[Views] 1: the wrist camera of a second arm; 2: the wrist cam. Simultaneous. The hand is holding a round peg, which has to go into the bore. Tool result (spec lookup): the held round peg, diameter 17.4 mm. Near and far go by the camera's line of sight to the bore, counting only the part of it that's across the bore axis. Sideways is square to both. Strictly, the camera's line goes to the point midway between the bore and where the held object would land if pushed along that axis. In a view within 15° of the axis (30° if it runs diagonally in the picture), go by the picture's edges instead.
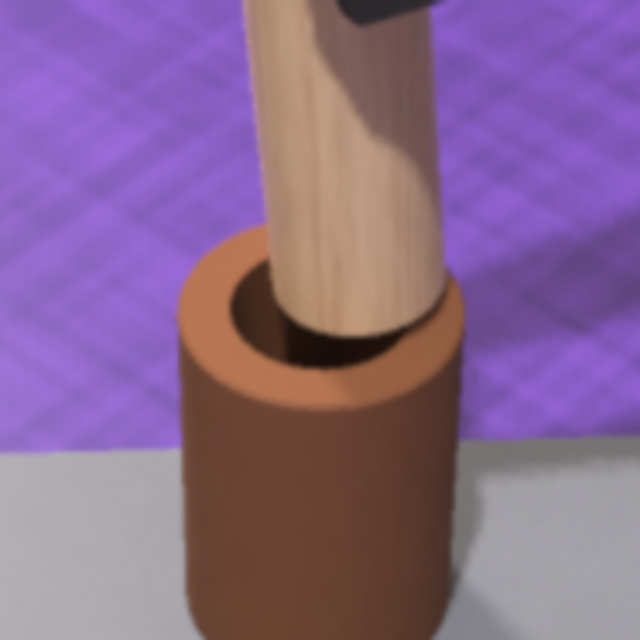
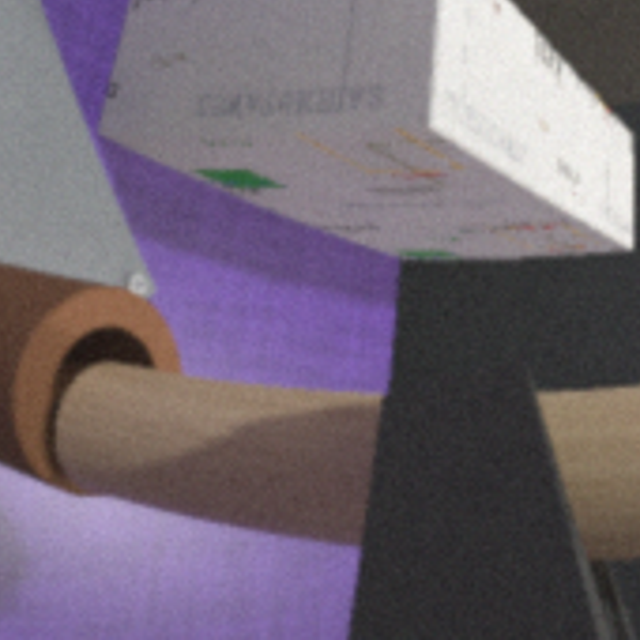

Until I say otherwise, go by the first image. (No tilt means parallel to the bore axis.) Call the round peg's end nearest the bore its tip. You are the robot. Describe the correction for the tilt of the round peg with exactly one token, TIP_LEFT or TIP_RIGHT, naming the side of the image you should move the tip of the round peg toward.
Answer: TIP_LEFT

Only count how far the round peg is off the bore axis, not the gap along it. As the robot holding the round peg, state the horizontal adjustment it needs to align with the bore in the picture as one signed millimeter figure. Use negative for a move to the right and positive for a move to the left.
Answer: +3.8 mm

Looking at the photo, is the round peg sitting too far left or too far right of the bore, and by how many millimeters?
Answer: Too far right, 3.8 mm

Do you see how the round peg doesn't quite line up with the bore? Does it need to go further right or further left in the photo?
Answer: It needs to go further left.

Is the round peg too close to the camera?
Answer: No.

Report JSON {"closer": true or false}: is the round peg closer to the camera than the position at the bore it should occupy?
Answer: {"closer": false}

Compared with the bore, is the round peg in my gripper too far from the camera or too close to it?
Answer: It's too far from the camera.
